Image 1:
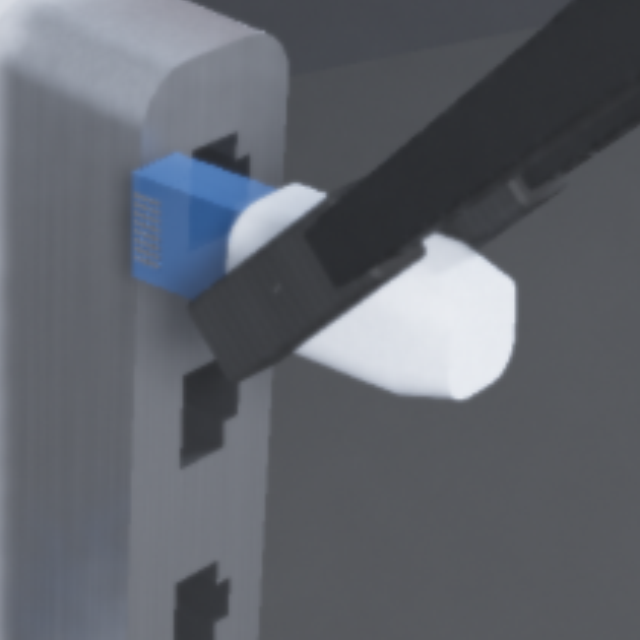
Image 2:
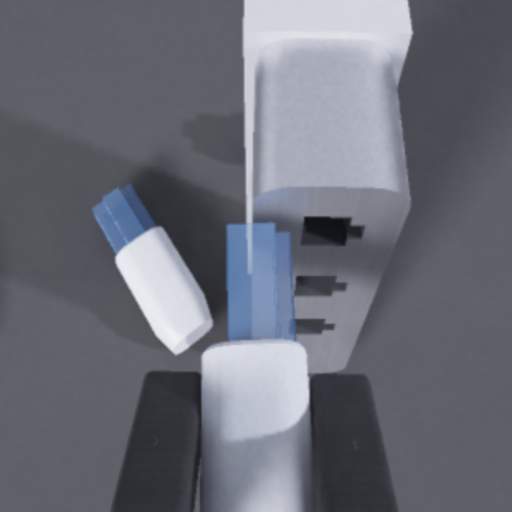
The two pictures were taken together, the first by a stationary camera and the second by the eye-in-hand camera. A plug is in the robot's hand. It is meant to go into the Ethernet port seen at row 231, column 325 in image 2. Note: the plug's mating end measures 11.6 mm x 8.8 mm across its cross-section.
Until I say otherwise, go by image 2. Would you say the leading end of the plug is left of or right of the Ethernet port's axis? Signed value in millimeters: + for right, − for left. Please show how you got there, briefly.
Leading end at (251,238), Ethernet port at (325,231)
Gap along the axis ≈ 1.9 mm
Pushed straight in, it lands at (251,225)
Its miss has a component of 74.2 px left
Scale that way ≈ 6.78 px/mm
Offset = 74.2 / 6.78 = 10.9 mm
Answer: -10.9
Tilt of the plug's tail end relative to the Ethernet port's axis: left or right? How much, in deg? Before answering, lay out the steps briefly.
Leading end at (251,238)
30 mm back along its center line: (257,499)
If it were straight, that would be at (245,500)
The difference has a component of 13.0 px right
At about 8.51 px/mm, that's 13.0 / 8.51 = 1.5 mm
Its tail end leans asin(1.5 / 30) = 3° that way, so its leading end points left
Answer: 3° right
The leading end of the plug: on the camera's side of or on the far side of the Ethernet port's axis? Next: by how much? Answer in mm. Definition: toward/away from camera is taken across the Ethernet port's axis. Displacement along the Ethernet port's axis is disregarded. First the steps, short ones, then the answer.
Image 2: leading end at (251,238), Ethernet port at (325,231)
Image 1: leading end at (152,213), Ethernet port at (212,192)
Let g be the gap along the axis, d the offset away from image 2's camera, and s the offset to the right in image 2
s ≈ -10.9 mm
In image 2 it looks 0.8 mm out along the axis: 0.94 g + 0.33 d + 0.02 s = 0.8
In image 1 it looks 4.6 mm across the axis (down is positive): 0.81 d - 0.59 s = 4.6
Solving: g = 1.9 mm, d = -2.3 mm
Answer: 2.3 mm to the camera's side
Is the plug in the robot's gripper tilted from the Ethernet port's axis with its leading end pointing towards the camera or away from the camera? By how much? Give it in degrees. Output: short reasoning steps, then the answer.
If it were straight, the plug would be seen about 71° from end-on
It's seen about 69° from end-on
Its tail end leans 71 - 69 = 2° towards the camera, so its leading end points away from the camera
Answer: 2° away
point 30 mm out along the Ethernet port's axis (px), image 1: (432,292)
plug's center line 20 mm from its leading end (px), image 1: (305,271)
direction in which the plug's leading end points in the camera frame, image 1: [-0.79, -0.30, 0.54]
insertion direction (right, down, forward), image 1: [-0.76, -0.35, 0.55]
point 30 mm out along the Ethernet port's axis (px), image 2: (336,484)
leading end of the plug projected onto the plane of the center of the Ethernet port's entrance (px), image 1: (139,207)
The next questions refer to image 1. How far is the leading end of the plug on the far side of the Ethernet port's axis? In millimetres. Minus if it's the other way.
-10.2
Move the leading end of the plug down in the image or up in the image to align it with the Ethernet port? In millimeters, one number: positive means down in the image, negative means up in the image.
-4.6
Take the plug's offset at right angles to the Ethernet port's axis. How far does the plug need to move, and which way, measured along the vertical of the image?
4.6 mm toward the top
